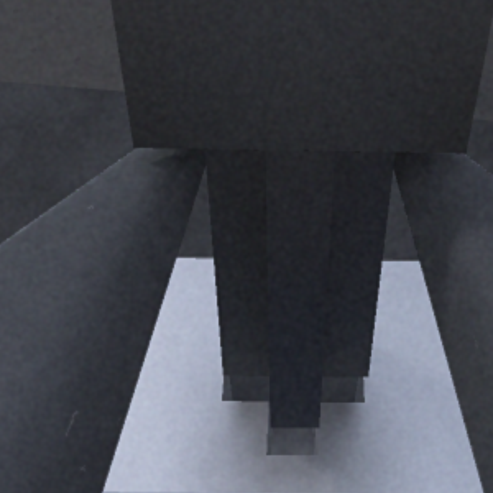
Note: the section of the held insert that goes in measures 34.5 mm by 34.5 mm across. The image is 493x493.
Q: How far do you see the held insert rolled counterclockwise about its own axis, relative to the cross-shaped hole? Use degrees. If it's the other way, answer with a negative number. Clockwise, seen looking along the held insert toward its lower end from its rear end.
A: 0

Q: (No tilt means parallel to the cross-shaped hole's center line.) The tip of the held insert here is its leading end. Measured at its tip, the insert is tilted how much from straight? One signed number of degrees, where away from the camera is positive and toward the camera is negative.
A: -8°

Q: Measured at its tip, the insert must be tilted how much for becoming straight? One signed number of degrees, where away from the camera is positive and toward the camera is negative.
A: +8°

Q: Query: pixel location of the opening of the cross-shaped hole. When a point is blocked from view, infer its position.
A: (293,376)

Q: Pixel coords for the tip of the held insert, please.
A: (296,354)

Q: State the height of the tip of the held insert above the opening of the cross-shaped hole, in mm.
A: 13.1 mm

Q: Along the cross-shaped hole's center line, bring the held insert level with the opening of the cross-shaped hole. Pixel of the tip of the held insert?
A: (295,376)
